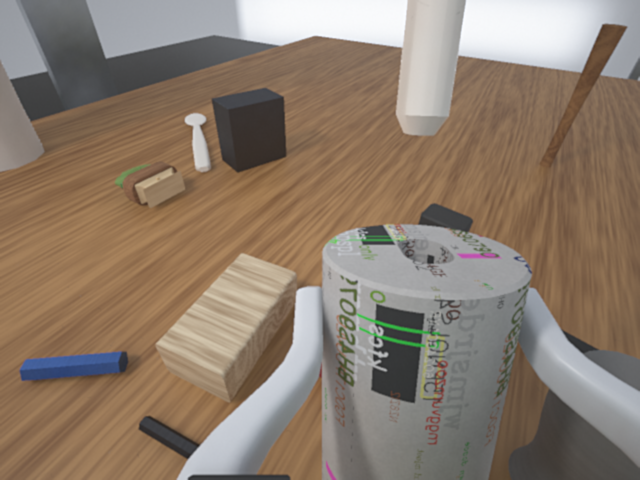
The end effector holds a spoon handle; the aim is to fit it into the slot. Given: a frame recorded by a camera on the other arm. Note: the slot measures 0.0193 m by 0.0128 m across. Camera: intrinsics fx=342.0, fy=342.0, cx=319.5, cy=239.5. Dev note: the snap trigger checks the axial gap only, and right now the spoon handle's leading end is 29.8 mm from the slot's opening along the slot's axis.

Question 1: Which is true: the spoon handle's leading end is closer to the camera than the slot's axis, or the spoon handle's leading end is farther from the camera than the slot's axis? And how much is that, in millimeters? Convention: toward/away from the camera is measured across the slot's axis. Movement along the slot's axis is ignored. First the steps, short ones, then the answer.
Leading end at [418, 133], slot at [424, 250]
Gap along the axis ≈ 29.8 mm
Pushed straight in, it lands at [407, 256]
Its miss has a component of 7.8 px closer to the camera
Scale that way ≈ 1.3 px/mm
Offset = 7.8 / 1.3 = 6.0 mm
Answer: Closer, 6.0 mm

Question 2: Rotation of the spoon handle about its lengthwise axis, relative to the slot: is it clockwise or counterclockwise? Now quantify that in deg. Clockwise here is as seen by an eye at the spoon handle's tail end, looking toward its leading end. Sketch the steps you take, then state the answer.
Across its leading end, its midline runs from [405, 133] to [431, 134]
Matched to the slot, that would run from [405, 133] to [431, 134]
So it's rolled about 0°
Answer: 0°

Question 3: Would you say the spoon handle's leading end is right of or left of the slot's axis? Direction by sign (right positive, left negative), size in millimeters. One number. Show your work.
Leading end at [418, 133], slot at [424, 250]
Gap along the axis ≈ 29.8 mm
Pushed straight in, it lands at [407, 256]
Its miss has a component of 16.0 px left
Scale that way ≈ 3.99 px/mm
Offset = 16.0 / 3.99 = 4.0 mm
Answer: -4.0

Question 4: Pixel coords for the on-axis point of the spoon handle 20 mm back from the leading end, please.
[431, 32]

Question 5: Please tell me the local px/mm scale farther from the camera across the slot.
1.2

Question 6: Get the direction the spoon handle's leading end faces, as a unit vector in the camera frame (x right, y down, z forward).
[-0.02, 0.93, 0.37]

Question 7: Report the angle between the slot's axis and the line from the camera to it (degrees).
71°

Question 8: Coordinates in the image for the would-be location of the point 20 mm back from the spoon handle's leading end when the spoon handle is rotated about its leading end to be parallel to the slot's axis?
[427, 33]

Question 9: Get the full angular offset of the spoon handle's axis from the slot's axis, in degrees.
3°
